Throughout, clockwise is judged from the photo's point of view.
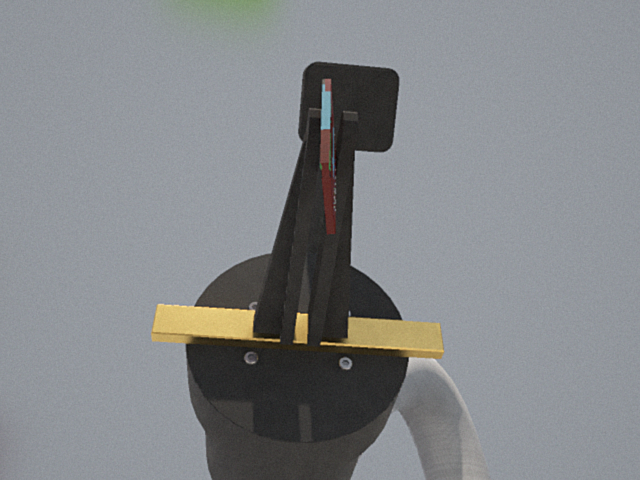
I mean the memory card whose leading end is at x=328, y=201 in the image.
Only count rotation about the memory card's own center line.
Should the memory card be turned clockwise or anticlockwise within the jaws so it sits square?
clockwise

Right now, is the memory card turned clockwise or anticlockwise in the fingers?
anticlockwise
